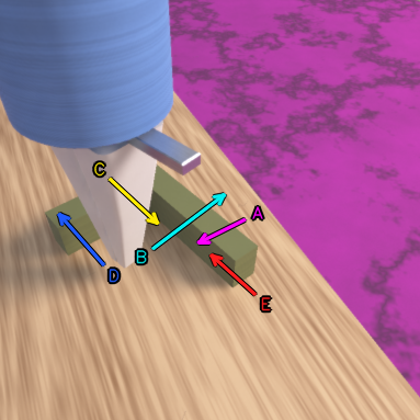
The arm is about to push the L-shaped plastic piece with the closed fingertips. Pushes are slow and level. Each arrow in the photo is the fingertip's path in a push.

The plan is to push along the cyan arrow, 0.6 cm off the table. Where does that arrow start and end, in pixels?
From (153, 248) to (223, 195)

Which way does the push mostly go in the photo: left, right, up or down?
right

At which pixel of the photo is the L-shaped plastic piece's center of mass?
(155, 216)

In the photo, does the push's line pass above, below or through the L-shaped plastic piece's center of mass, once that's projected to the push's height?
Below it

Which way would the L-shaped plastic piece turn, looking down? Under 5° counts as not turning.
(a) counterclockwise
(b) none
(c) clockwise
a
